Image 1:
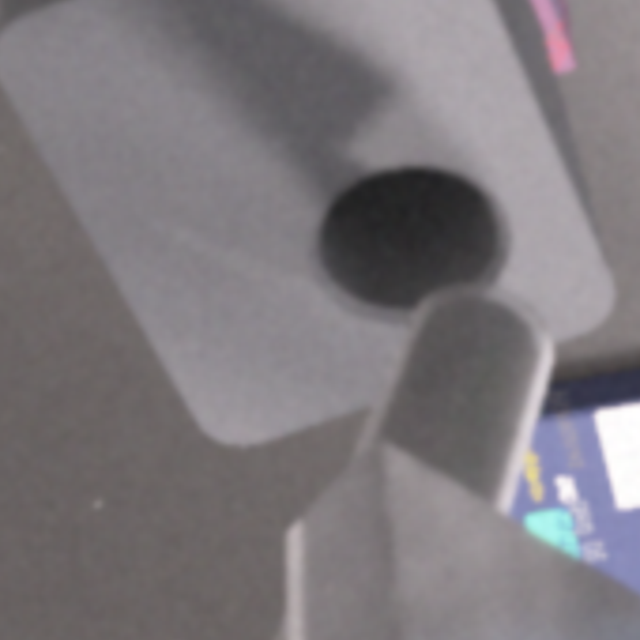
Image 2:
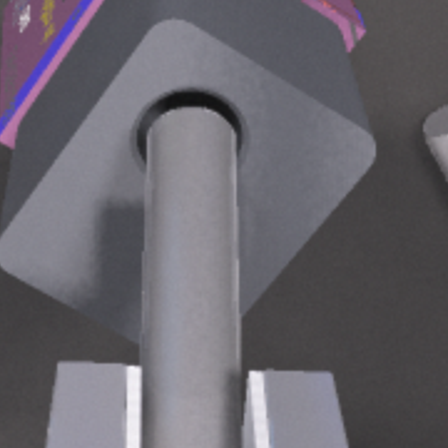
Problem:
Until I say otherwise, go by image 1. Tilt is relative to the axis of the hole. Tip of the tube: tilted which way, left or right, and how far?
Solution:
14° to the right
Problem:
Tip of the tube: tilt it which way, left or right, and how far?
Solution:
14° to the left
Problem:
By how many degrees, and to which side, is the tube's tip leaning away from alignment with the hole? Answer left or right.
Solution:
14 degrees, right
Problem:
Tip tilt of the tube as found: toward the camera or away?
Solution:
As found, the tip is tilted 16° away from the camera.
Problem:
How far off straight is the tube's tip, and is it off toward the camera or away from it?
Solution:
16°, away from the camera
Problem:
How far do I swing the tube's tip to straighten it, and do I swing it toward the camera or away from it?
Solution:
16°, toward the camera
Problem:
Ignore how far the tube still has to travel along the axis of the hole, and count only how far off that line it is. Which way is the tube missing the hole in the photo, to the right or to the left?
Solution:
It's missing it to the right.
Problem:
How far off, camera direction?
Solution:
4.1 mm too far from the camera.
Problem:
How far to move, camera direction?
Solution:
4.1 mm toward the camera.
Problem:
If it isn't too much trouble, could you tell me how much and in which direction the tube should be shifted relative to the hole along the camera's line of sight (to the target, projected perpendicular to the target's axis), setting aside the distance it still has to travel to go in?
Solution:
4.1 mm toward the camera
